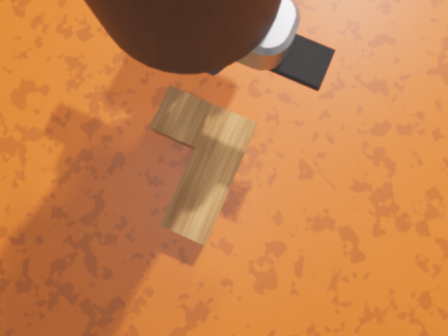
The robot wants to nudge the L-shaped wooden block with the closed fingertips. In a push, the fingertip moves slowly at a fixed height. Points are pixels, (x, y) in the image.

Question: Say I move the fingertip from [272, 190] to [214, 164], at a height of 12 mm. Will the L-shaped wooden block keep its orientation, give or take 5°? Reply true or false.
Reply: true

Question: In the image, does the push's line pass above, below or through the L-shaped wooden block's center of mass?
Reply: Through it

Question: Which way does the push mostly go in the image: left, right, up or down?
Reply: left
